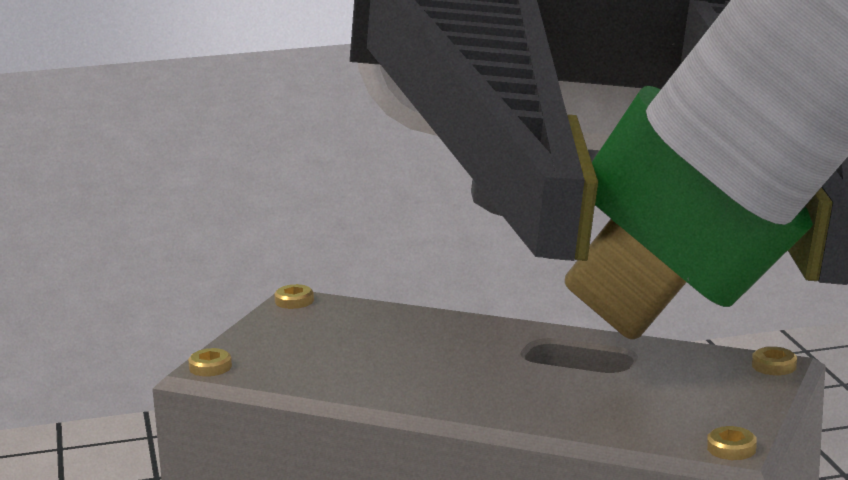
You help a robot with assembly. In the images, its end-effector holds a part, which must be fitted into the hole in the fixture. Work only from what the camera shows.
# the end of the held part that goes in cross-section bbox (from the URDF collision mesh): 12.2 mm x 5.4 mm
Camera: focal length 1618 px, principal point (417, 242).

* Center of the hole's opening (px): (578, 355)
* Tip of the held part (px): (602, 306)
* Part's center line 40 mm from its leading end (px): (802, 63)
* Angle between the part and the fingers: 101°
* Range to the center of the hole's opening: 21.1 cm
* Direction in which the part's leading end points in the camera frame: [-0.53, 0.72, 0.46]
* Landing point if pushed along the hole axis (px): (601, 360)
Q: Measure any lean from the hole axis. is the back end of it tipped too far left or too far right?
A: right
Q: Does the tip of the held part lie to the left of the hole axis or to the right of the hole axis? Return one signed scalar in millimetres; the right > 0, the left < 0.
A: +3
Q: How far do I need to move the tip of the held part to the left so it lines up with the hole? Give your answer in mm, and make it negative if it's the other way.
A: +3
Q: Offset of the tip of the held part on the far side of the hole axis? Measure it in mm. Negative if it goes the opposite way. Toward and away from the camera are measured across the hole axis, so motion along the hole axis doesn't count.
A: -2
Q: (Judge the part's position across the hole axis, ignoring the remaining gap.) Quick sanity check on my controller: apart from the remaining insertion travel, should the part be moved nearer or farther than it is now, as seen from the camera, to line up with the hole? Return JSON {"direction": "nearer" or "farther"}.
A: {"direction": "farther"}
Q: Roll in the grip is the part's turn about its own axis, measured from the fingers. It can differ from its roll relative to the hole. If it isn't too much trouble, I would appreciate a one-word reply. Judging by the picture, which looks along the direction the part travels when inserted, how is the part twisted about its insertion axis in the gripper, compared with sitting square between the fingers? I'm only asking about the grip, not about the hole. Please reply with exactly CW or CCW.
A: CW
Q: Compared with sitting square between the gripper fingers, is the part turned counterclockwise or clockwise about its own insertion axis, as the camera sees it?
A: Clockwise
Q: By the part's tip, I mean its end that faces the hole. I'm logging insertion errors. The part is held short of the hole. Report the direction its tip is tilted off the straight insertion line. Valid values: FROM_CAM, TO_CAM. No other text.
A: FROM_CAM
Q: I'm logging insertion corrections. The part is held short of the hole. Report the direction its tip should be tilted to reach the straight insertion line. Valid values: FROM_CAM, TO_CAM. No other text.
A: TO_CAM
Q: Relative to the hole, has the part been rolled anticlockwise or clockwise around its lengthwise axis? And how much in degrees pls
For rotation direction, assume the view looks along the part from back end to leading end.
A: Clockwise, 2°
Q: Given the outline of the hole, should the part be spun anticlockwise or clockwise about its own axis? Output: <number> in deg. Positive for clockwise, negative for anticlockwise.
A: -2
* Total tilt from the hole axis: 36°
